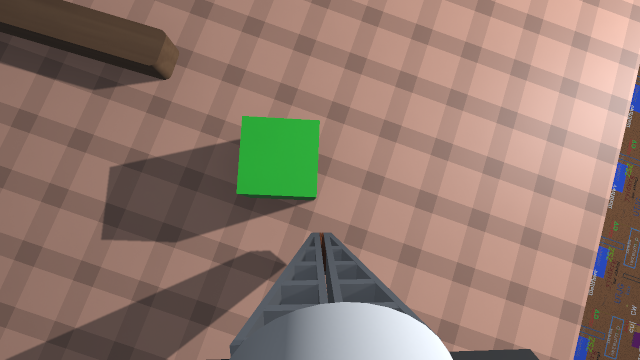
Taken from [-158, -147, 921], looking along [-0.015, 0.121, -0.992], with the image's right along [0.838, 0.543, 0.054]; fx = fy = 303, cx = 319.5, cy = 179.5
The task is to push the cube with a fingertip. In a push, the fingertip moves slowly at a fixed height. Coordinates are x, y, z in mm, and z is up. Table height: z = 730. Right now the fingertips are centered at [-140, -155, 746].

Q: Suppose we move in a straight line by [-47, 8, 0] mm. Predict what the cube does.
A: It slides, and turns clockwise by about 20° (seen from above).

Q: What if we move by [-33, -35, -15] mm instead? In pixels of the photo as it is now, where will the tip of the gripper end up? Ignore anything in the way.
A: [242, 259]

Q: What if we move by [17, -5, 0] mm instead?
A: [340, 266]

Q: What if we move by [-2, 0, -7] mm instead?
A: [318, 239]
